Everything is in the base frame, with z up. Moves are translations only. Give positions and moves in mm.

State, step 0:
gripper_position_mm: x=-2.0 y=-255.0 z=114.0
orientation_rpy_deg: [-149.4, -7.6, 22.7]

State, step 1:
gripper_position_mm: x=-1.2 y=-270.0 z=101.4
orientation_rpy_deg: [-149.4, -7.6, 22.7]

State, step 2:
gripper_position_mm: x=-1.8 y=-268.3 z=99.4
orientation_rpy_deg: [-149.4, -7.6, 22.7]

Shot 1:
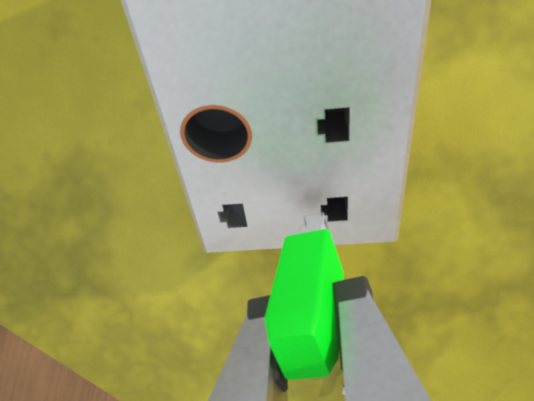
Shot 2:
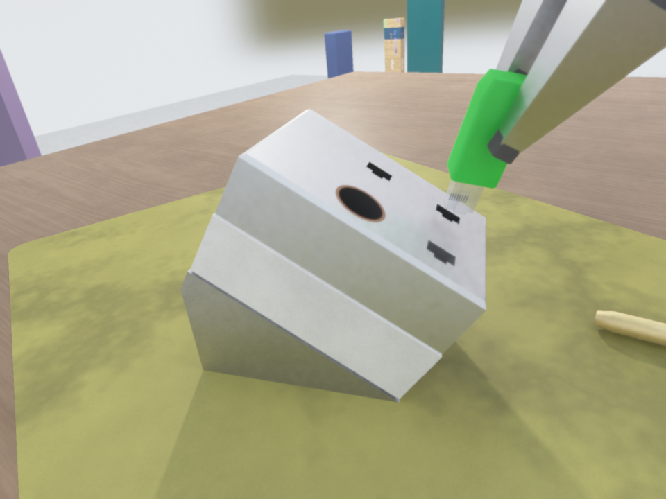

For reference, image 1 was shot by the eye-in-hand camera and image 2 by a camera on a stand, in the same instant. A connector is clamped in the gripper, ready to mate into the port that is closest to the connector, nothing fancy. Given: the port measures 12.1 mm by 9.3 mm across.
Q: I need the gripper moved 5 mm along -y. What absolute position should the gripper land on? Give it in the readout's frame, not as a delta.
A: x=-1.8 y=-273.3 z=99.4
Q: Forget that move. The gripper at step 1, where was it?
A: x=-1.2 y=-270.0 z=101.4
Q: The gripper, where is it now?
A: x=-1.8 y=-268.3 z=99.4
